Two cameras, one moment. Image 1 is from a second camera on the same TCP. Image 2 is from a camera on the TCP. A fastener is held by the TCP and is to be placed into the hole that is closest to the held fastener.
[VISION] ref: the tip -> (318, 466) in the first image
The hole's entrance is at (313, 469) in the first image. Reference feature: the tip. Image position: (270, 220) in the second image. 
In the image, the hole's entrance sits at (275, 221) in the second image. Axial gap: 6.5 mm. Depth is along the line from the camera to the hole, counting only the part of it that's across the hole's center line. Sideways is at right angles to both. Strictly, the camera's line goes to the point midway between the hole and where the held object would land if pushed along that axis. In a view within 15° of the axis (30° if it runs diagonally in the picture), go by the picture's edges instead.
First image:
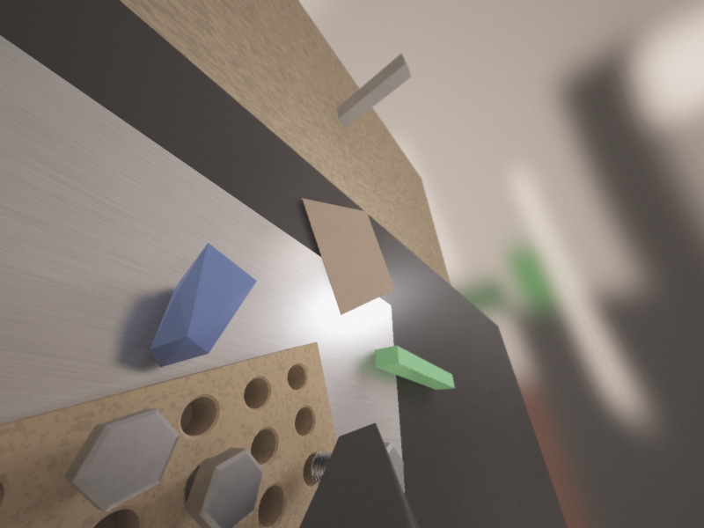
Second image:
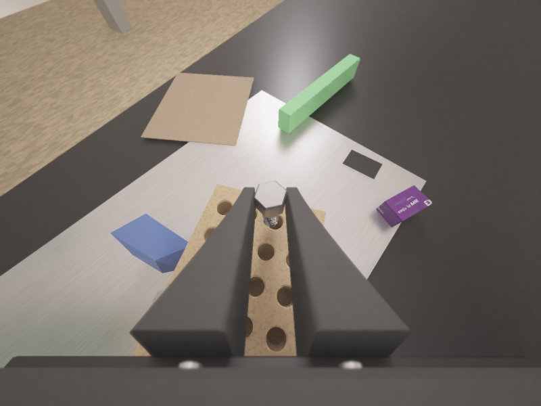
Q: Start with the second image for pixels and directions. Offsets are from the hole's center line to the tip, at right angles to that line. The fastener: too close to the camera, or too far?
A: Too close

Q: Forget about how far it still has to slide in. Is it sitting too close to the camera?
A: Yes

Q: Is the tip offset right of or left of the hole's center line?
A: left

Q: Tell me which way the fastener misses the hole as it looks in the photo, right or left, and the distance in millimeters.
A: Left, 3.7 millimeters

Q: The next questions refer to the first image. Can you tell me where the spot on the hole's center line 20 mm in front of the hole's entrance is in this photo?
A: (344, 473)

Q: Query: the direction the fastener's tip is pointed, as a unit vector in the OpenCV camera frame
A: [-0.80, 0.33, 0.51]

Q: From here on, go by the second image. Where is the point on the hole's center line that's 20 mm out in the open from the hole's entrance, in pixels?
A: (275, 211)

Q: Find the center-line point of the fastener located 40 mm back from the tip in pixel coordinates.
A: (270, 195)

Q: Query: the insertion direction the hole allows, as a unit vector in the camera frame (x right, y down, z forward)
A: [0.01, 0.45, 0.89]

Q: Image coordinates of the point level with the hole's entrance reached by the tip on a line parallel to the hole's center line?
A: (270, 223)

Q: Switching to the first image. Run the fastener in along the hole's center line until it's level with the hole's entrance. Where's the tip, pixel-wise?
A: (309, 465)
